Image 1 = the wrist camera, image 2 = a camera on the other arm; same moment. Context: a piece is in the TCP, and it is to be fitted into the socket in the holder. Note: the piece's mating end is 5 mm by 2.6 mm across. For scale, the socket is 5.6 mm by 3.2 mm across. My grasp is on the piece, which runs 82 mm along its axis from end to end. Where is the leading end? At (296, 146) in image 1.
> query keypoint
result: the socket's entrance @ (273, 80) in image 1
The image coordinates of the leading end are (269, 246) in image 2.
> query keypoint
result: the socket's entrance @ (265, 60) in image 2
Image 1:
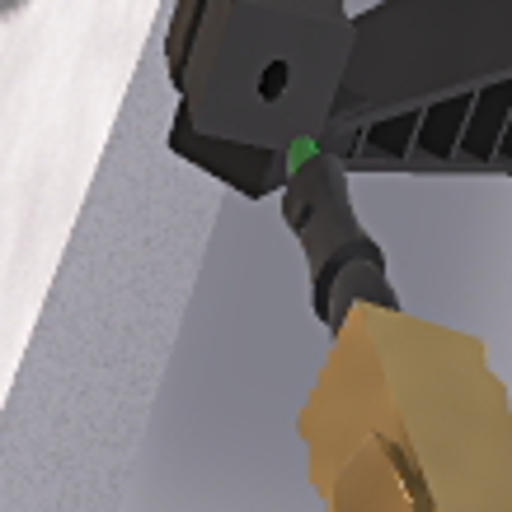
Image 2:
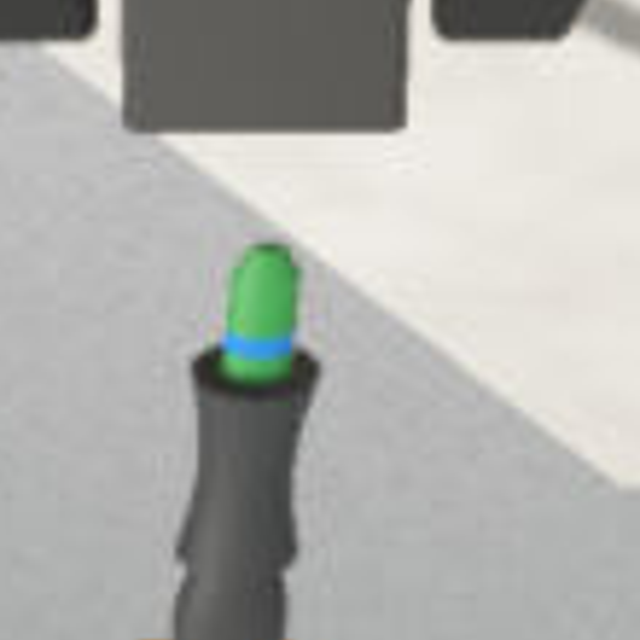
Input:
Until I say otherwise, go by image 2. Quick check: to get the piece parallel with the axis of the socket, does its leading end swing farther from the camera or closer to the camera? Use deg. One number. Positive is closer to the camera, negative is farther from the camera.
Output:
-2
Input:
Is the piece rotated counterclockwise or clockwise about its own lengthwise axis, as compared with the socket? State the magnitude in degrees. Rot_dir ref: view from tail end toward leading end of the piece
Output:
Unclear from this view: probably between 17° clockwise and 11° counterclockwise. I'd look again from closer, or from another side.
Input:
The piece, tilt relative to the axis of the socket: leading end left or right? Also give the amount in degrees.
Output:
4° right
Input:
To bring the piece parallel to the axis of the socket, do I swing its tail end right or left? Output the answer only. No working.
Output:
Right
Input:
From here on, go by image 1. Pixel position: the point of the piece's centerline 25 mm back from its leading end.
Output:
(336, 250)
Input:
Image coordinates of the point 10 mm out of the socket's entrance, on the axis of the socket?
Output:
(286, 119)
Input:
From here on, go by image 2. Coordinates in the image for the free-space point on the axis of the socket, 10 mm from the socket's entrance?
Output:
(265, 176)
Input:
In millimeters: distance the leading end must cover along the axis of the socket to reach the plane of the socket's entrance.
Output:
16 mm
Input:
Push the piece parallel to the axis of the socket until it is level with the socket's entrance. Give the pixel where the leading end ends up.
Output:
(269, 62)
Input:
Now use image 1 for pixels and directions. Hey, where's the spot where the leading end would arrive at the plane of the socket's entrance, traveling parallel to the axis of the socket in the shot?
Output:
(274, 83)
